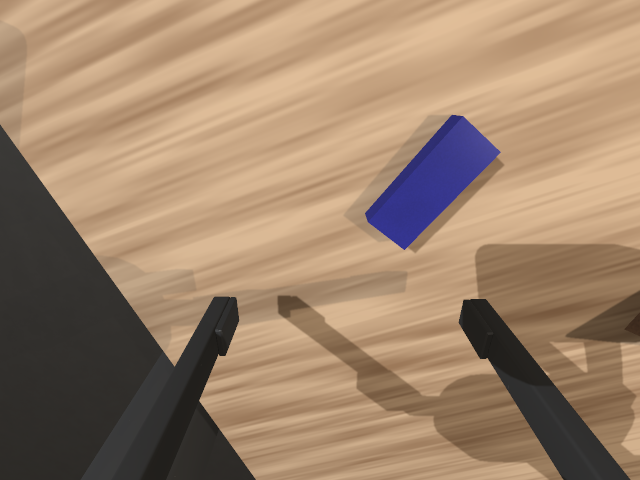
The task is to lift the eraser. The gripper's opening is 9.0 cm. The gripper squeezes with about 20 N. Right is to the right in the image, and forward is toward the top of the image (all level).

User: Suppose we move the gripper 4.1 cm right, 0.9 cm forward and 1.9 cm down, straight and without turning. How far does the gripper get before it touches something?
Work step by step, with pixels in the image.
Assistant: Path of the gripper's tip: [348, 309] to [438, 268]
Height above the table: 3.0 cm to 1.0 cm
Nothing is in the way.
Answer: All the way

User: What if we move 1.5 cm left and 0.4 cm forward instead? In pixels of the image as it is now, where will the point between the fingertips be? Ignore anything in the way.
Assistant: [311, 300]

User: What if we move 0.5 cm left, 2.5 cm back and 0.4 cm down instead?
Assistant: [334, 349]

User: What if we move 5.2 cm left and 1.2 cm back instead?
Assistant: [225, 331]

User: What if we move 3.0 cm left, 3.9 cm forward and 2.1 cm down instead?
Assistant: [276, 201]
